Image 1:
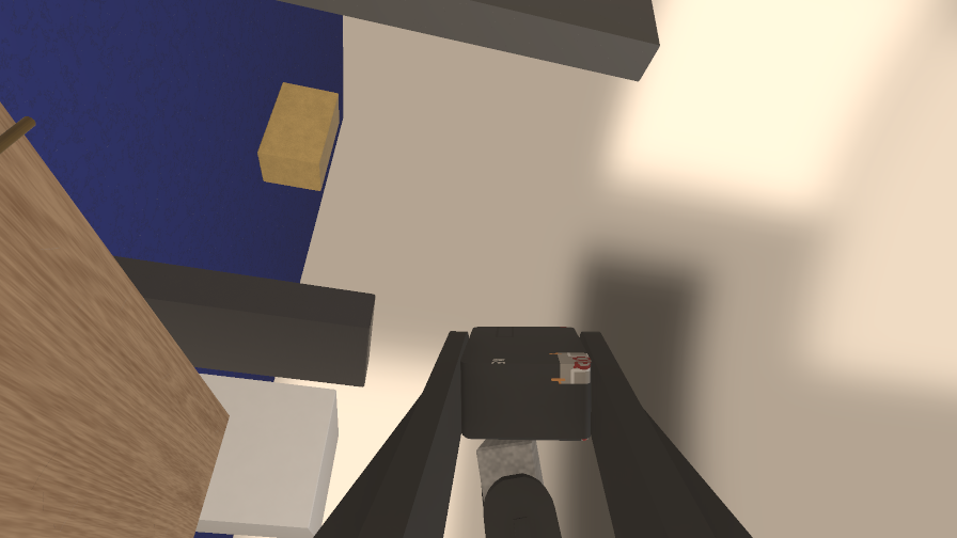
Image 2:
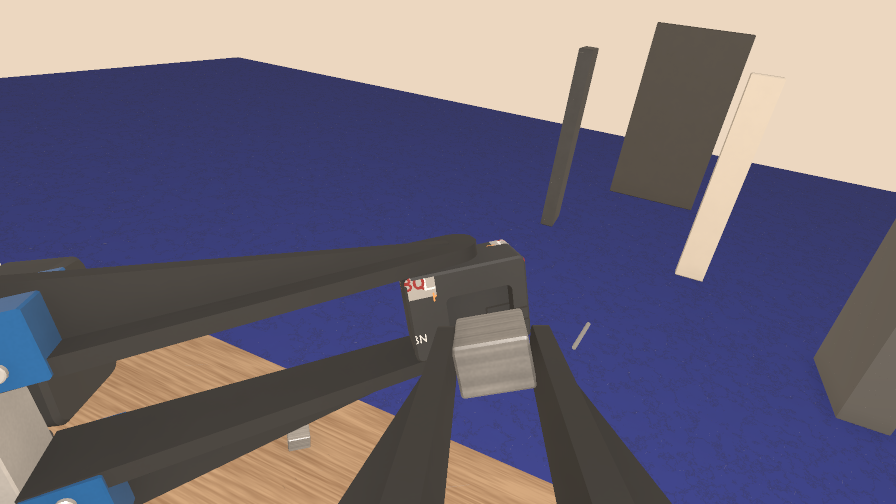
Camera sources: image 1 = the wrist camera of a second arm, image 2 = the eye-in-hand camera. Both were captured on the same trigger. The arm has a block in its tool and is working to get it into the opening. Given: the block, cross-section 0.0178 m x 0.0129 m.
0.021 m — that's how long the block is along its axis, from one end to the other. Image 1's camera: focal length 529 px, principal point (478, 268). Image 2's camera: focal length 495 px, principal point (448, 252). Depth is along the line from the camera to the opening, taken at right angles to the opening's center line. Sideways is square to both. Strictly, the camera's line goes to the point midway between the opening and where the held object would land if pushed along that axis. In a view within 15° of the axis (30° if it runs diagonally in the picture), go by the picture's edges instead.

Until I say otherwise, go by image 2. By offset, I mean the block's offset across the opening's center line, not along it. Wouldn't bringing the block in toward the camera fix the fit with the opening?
Yes

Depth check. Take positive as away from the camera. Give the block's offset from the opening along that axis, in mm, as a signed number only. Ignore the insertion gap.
+2.3
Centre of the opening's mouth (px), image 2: (481, 313)
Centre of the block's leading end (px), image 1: (506, 438)
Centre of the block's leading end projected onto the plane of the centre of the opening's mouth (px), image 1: (506, 404)
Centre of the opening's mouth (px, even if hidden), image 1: (516, 405)
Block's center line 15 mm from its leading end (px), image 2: (493, 357)
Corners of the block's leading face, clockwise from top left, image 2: (458, 320), (519, 309), (526, 350), (466, 359)
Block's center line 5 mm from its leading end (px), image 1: (510, 460)

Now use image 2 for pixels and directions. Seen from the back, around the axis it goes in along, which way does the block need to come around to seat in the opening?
Clockwise
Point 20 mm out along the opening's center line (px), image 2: (504, 348)

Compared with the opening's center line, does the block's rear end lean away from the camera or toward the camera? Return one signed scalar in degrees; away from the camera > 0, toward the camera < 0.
-15
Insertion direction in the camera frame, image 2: [-0.22, -0.31, 0.92]
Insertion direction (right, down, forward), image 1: [-0.01, -0.99, -0.10]
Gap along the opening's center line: 8.5 mm
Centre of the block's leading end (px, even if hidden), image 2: (492, 335)
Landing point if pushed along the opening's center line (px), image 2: (483, 321)
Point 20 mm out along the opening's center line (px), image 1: (516, 484)

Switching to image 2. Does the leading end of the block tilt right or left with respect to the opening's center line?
Right

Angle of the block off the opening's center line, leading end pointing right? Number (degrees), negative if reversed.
10

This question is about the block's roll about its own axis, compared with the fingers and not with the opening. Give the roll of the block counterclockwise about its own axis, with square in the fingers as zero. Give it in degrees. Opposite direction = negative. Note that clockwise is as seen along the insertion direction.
9

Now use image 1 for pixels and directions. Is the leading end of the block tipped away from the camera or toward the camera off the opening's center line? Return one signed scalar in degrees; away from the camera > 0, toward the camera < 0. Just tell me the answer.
16

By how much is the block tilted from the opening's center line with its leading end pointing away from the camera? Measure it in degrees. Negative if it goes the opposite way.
16
